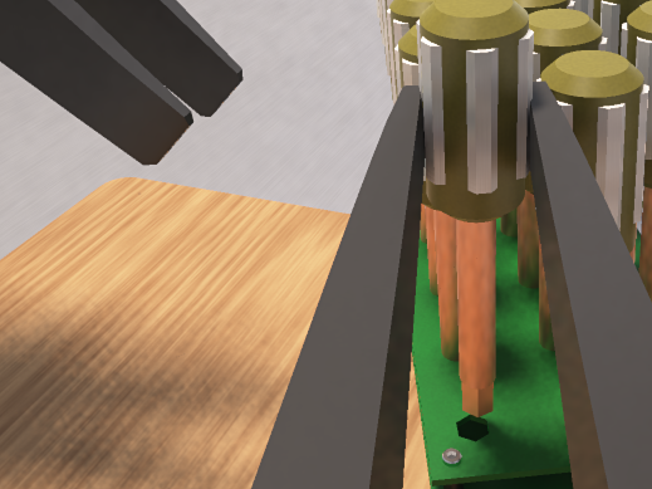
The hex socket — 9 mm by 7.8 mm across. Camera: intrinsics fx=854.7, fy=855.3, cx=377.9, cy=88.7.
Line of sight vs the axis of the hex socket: 44°

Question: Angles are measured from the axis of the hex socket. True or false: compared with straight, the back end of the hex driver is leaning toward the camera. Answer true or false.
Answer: true
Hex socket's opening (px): (472, 427)
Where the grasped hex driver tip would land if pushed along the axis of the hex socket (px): (478, 428)

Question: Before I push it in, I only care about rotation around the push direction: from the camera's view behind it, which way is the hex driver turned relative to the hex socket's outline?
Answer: Clockwise

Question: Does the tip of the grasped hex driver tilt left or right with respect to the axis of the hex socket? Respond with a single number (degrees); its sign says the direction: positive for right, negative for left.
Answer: -1
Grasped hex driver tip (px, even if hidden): (477, 405)
